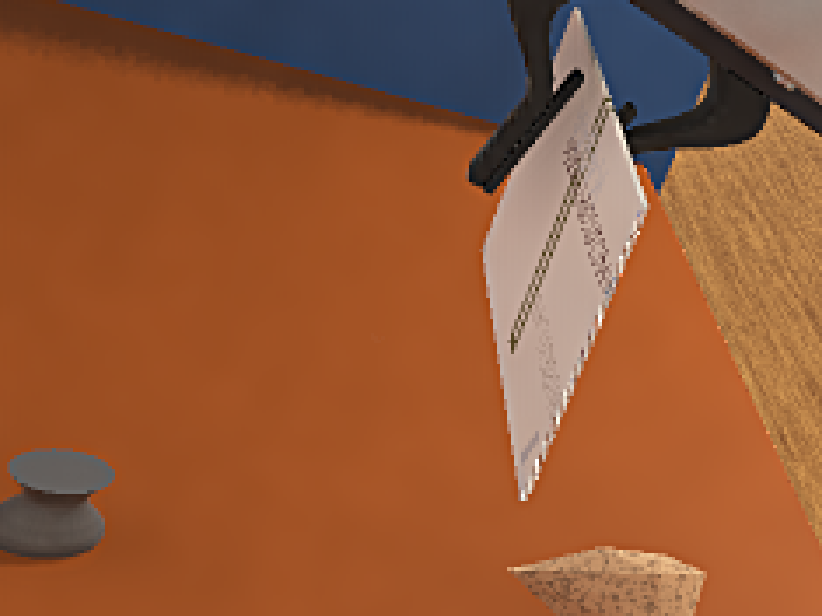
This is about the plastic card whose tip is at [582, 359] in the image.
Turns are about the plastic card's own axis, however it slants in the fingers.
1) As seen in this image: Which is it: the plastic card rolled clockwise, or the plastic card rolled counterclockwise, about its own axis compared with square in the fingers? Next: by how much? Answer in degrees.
Counterclockwise, 16°

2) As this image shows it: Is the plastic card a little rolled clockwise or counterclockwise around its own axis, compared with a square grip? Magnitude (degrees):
Counterclockwise, 16°

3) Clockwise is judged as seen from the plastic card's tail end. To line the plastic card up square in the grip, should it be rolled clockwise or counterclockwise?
Counterclockwise
